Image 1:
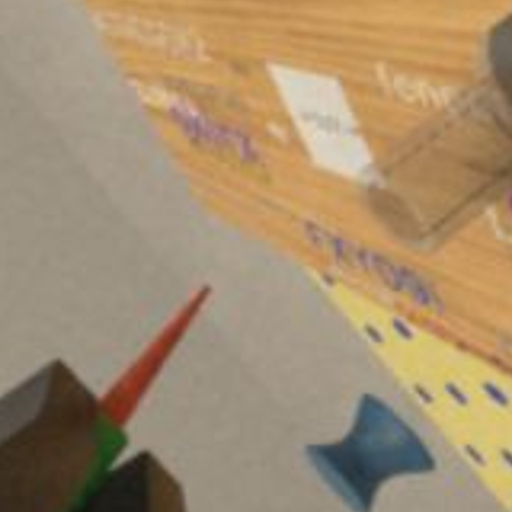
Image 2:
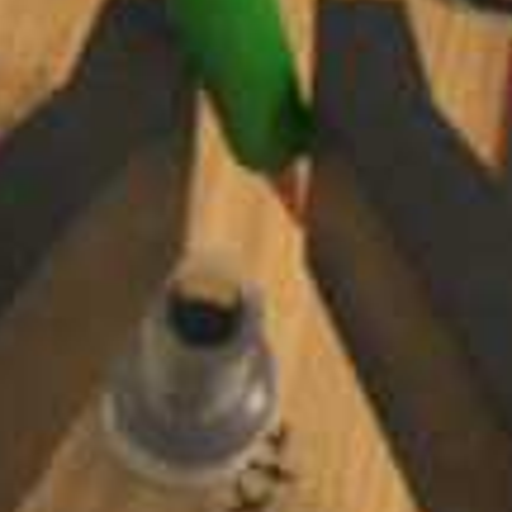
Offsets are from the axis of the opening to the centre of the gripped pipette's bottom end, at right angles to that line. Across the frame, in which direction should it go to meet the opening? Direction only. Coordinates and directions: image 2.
left

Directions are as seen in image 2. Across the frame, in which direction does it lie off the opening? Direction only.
right

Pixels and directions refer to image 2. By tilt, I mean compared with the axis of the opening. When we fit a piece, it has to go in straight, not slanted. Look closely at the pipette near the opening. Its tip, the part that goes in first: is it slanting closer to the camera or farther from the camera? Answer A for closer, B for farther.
B

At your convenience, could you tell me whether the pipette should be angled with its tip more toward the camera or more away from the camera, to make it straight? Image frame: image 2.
Toward

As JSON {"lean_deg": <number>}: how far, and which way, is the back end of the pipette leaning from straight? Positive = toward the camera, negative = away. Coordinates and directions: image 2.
{"lean_deg": 5}

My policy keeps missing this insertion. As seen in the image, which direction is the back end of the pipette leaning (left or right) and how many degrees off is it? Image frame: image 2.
Left, 14 degrees

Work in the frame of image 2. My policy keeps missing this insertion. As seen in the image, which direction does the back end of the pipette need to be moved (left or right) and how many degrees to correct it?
Right, 14 degrees
